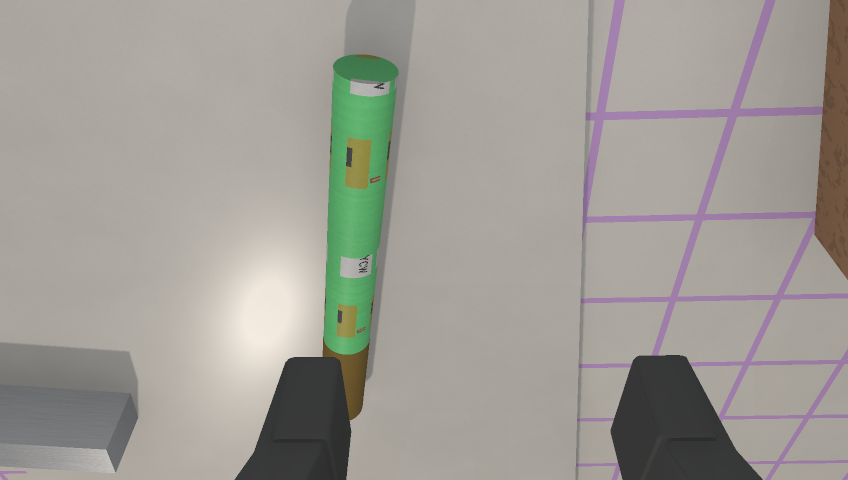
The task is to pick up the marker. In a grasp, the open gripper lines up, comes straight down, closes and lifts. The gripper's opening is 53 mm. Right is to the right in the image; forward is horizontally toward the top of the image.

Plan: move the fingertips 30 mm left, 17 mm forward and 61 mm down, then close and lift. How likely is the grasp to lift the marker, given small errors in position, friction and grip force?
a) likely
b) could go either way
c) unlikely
c

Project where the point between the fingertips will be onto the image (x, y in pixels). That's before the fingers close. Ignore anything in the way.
(352, 152)

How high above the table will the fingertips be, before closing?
18 mm

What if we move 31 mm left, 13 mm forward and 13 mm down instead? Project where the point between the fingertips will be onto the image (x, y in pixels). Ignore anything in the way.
(325, 301)
